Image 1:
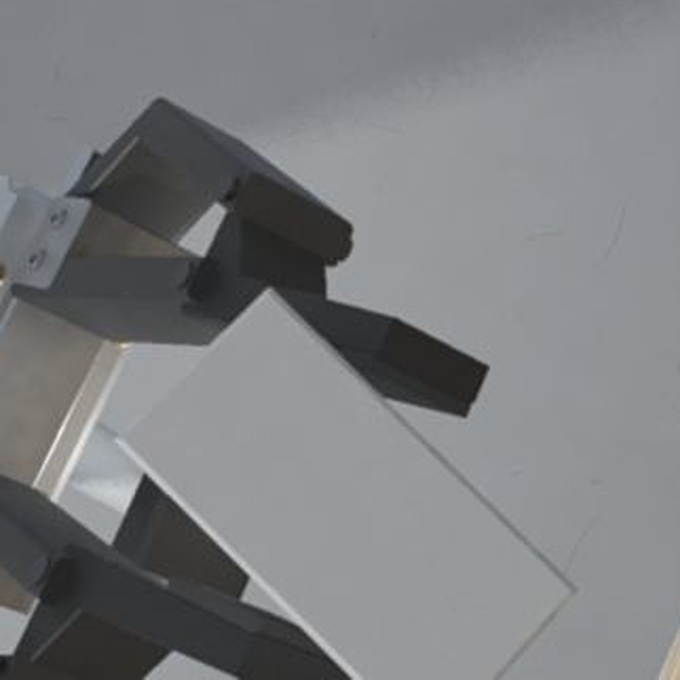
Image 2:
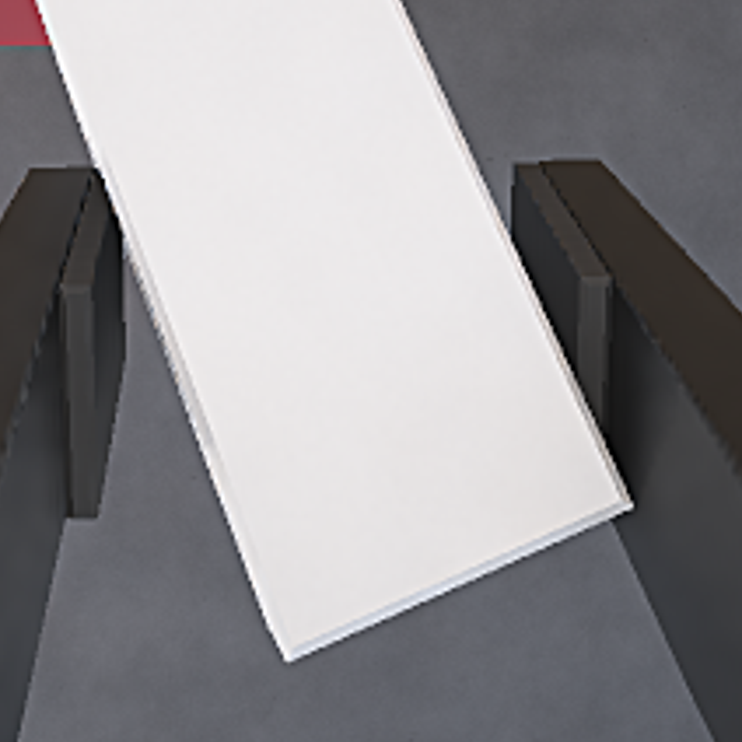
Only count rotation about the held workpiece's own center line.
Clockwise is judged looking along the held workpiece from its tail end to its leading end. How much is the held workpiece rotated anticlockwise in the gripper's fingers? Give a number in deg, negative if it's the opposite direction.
21
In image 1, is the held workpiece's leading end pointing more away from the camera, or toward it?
Toward
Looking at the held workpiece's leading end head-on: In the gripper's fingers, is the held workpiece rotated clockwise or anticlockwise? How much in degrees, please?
21 degrees clockwise
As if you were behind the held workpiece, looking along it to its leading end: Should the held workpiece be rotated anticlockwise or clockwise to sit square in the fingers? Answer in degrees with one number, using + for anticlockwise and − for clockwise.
-21
